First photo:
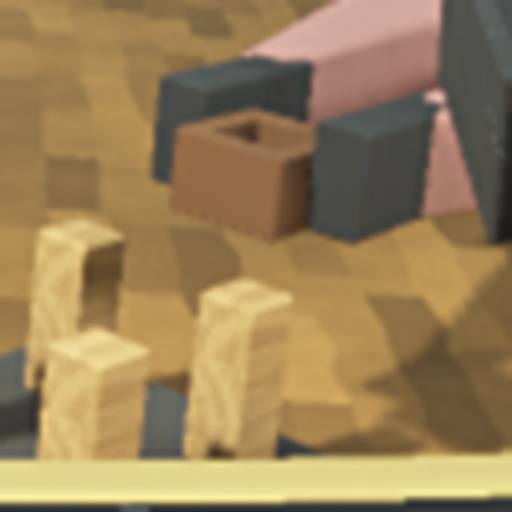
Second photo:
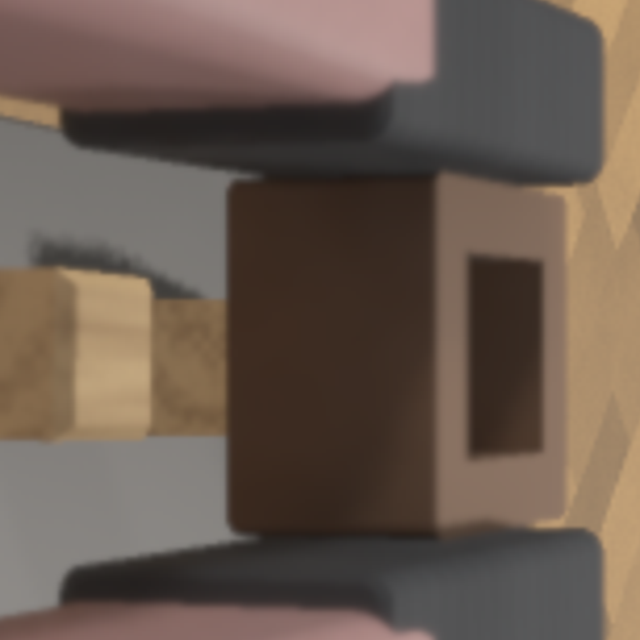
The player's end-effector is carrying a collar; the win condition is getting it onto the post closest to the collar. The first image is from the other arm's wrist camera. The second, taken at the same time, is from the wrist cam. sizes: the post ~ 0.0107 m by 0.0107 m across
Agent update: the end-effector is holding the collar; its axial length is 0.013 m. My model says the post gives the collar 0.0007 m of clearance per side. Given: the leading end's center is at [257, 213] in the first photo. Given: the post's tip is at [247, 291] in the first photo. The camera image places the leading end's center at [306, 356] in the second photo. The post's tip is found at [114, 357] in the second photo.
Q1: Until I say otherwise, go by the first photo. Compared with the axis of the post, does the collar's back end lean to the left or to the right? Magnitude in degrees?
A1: 0°
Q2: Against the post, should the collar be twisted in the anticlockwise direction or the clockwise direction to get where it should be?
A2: clockwise
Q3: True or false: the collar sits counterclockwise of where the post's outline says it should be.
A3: True.
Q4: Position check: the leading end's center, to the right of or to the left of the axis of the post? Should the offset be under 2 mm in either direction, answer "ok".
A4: ok
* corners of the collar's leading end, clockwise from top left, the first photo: [166, 208], [243, 184], [346, 217], [272, 244]
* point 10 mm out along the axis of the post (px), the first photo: [254, 233]
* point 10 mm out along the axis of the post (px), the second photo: [256, 357]
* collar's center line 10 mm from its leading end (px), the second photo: [456, 356]
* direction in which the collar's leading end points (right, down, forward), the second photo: [-0.96, 0.00, 0.29]
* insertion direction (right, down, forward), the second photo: [-0.96, 0.00, 0.29]
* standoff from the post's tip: 13 mm
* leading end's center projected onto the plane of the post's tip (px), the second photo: [113, 356]
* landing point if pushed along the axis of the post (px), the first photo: [248, 291]
